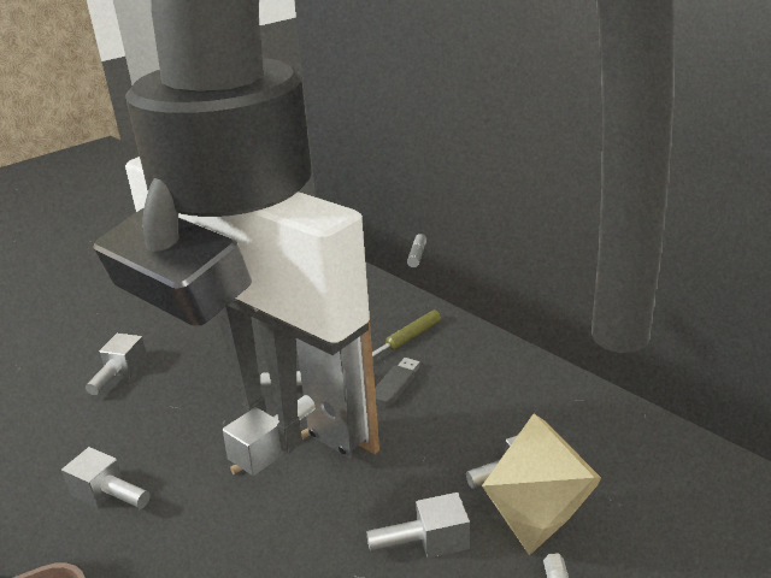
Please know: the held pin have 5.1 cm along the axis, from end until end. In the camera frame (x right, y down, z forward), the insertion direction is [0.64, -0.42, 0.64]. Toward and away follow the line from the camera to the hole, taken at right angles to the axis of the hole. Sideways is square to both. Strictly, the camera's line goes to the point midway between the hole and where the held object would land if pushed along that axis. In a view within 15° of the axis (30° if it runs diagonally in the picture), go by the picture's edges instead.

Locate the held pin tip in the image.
(308, 403)
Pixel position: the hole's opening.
(328, 410)
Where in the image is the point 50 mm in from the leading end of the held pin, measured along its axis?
(239, 451)
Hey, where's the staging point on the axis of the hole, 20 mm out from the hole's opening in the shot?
(303, 429)
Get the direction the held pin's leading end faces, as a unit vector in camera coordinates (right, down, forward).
[0.64, -0.39, 0.66]
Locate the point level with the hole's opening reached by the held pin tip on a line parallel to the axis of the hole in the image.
(325, 390)
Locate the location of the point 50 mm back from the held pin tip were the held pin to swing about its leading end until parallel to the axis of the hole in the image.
(240, 454)
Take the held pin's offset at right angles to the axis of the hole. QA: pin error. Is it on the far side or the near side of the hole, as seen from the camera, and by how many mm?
Near side, 9.6 mm
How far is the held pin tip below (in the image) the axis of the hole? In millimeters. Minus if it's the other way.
-9.7
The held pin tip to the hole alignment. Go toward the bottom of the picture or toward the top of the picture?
Down
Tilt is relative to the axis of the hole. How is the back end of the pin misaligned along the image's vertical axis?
Tilted up
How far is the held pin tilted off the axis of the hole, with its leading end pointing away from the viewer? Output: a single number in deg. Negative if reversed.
+2
